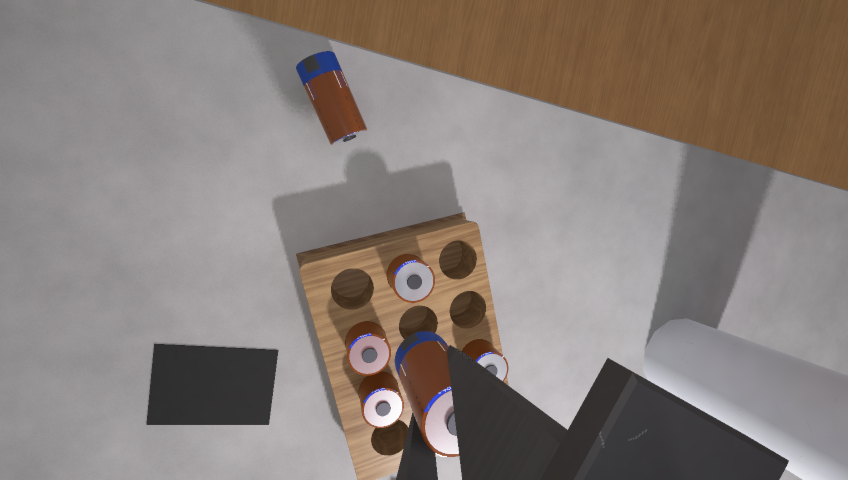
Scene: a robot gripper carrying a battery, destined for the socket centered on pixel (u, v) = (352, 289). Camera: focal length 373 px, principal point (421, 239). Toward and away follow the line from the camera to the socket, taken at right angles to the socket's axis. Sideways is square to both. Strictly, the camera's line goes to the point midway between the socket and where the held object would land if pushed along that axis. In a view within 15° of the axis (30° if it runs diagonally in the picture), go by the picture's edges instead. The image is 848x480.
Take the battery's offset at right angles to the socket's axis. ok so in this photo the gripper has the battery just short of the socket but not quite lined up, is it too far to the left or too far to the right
too far to the right
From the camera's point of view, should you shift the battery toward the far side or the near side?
The near side
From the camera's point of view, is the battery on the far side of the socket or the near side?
The far side
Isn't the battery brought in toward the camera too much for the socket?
No
